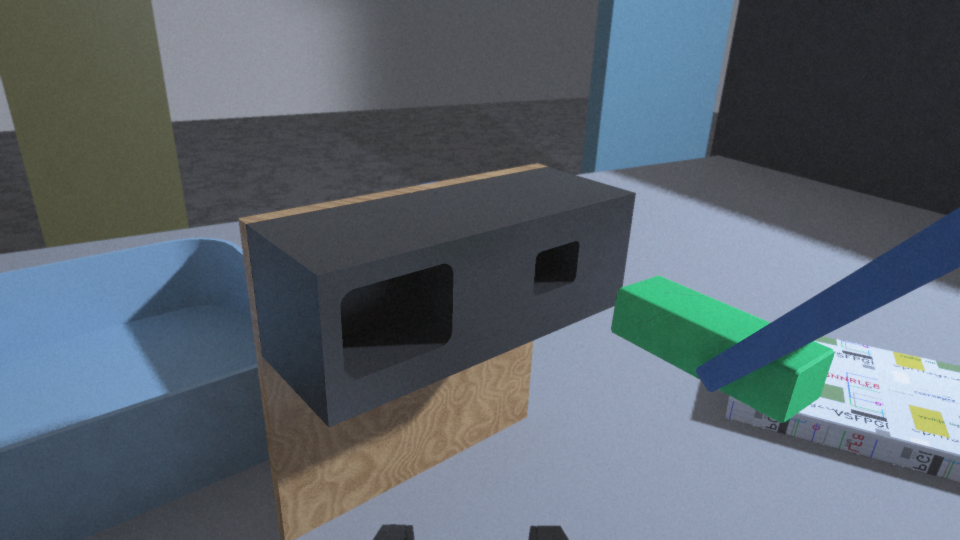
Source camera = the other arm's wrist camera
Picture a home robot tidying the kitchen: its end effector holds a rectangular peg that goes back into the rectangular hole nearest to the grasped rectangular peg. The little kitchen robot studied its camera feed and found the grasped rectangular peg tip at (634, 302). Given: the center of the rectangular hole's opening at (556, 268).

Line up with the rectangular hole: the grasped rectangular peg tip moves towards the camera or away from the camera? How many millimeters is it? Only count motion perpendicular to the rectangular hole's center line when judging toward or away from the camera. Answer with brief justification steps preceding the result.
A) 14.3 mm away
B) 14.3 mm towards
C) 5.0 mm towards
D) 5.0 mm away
Leading end at (634, 302), rectangular hole at (556, 268)
Gap along the axis ≈ 32.4 mm
Pushed straight in, it lands at (547, 264)
Its miss has a component of 10.0 px towards the camera
Scale that way ≈ 2.01 px/mm
Offset = 10.0 / 2.01 = 5.0 mm
Final answer: D

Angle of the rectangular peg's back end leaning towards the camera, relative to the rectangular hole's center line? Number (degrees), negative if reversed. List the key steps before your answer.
If it were straight, the rectangular peg would be seen about 60° from end-on
It's seen about 59° from end-on
Its back end leans 60 - 59 = 1° towards the camera, so its leading end points away from the camera
Final answer: 1

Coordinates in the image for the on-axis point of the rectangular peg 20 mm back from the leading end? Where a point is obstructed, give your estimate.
(699, 334)

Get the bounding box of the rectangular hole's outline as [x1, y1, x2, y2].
[532, 239, 580, 297]

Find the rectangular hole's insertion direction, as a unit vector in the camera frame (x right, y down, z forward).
[-0.64, -0.33, 0.69]

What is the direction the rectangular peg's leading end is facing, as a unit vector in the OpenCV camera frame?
[-0.62, -0.34, 0.71]

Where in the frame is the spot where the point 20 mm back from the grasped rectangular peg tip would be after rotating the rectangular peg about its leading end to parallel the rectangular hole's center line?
(701, 332)
